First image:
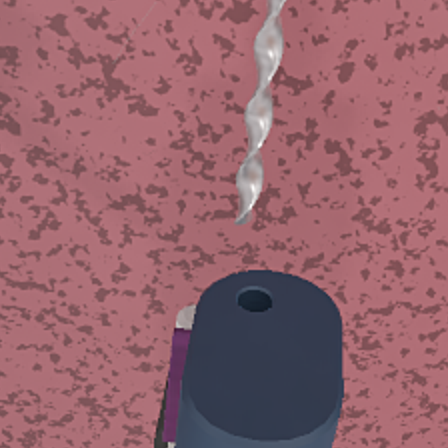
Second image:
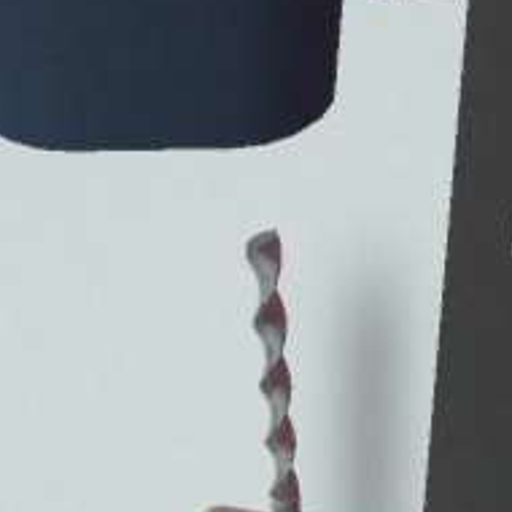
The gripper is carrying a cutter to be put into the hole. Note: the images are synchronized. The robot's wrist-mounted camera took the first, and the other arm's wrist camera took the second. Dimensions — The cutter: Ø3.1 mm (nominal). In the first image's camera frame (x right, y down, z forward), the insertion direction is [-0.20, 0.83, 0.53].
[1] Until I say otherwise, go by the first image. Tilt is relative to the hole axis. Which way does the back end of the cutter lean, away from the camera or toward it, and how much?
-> Away from the camera, 6 degrees.
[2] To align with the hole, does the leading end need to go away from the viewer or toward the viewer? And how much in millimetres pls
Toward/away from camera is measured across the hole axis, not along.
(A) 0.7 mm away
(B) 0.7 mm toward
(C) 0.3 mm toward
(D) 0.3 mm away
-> B
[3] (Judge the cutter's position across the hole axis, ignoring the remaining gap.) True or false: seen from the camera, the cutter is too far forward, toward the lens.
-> False
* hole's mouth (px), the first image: (255, 299)
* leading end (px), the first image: (243, 220)
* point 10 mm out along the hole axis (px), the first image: (265, 232)
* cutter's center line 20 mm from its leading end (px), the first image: (267, 52)
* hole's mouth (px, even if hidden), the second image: (253, 102)
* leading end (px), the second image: (261, 238)
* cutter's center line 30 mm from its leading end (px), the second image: (283, 478)
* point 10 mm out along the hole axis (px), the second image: (250, 211)
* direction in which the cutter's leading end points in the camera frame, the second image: [-0.10, -0.66, -0.75]
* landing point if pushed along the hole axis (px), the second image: (266, 121)
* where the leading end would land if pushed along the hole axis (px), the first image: (233, 292)
